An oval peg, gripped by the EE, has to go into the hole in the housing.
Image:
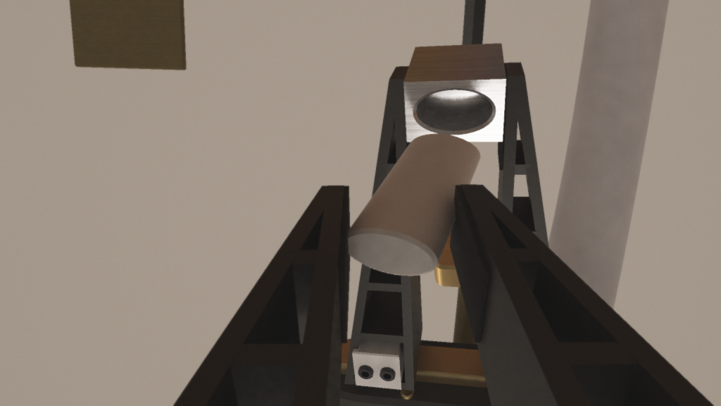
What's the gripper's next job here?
Tilt the oval peg's rear end 10° right and 2° away from the camera, pivoting on its tip. Roll it 4° counterclockwise, as seen from its rear end. Move the oval peg 1.3 mm right and 4.5 mm towards the camera. Then guide it straight in.
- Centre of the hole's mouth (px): [453, 112]
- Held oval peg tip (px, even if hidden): [444, 151]
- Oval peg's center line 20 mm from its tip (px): [423, 188]
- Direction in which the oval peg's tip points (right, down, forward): [0.36, -0.49, 0.80]
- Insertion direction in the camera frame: [0.19, -0.55, 0.81]
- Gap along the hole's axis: 13.6 mm
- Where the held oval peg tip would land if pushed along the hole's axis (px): [447, 127]
